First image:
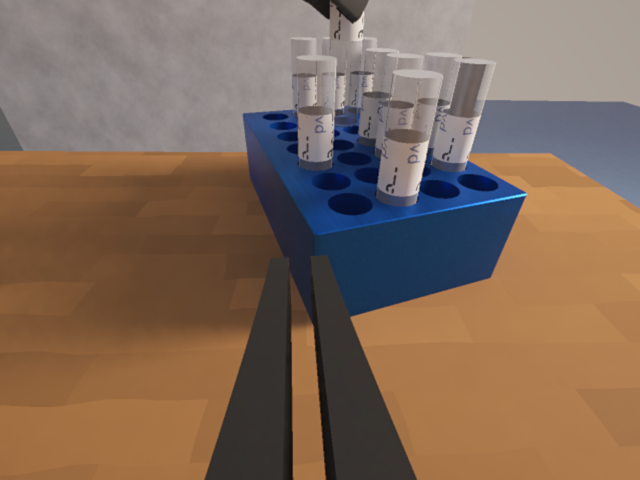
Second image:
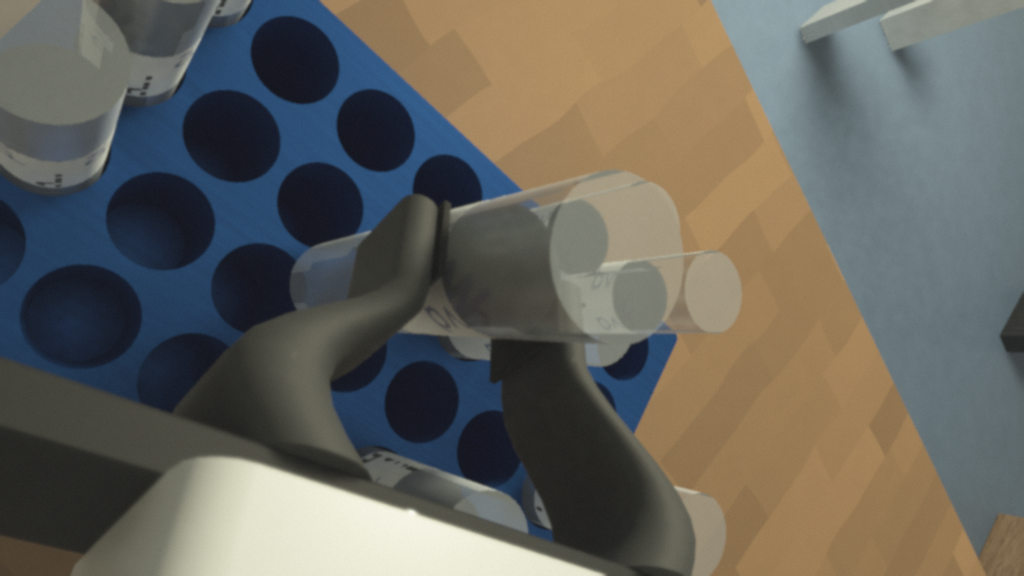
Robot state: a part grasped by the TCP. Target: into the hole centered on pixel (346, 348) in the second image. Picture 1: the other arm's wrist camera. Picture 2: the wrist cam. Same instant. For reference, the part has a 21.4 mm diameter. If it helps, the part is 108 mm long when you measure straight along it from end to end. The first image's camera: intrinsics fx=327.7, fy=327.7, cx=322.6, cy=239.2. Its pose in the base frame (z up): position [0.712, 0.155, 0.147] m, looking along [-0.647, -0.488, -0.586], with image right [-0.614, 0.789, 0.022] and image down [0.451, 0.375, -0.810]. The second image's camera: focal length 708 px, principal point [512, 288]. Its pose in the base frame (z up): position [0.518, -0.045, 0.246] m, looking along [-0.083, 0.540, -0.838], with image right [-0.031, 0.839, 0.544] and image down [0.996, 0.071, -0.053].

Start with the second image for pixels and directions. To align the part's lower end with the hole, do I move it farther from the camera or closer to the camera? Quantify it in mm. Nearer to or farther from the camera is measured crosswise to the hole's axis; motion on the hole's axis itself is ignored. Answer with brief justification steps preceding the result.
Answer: The second image: tip at [331, 285], hole at [346, 348]
The first image: tip at [342, 123], hole at [338, 144]
Let g be the gap along the axis, d the offset away from the second image's camera, and s the offset downward in the second image
s ≈ -16.5 mm
In the second image it looks -4.8 mm out along the axis: 0.34 g + 0.93 d + 0.12 s = -4.8
In the first image it looks 15.6 mm out along the axis: 0.94 g - 0.16 d - 0.29 s = 15.6
Solving: g = 10.3 mm, d = -6.8 mm
=> Farther, 6.8 mm

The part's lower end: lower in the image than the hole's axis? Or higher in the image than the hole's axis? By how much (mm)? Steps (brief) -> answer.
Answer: Tip at [331, 285], hole at [346, 348]
Gap along the axis ≈ 10.3 mm
Pushed straight in, it lands at [318, 287]
Its miss has a component of 62.3 px up in the image
Scale that way ≈ 3.77 px/mm
Offset = 62.3 / 3.77 = 16.5 mm
=> Higher, 16.5 mm

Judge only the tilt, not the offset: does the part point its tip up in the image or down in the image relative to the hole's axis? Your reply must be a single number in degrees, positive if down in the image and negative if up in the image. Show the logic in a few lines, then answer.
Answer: Tip at [331, 285]
50 mm back along its center line: [416, 277]
If it were straight, that would be at [417, 271]
The difference has a component of 6.2 px down in the image
At about 5.22 px/mm, that's 6.2 / 5.22 = 1.2 mm
Its rear end leans asin(1.2 / 50) = 1° that way, so its tip points up in the image
=> -1
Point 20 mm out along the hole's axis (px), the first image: [340, 116]
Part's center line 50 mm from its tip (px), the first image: [345, 46]
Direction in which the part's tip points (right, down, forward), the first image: [0.00, 0.80, 0.60]
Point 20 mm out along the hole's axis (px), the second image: [375, 350]
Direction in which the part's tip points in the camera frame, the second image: [-0.54, 0.03, 0.84]
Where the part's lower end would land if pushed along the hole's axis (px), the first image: [341, 136]
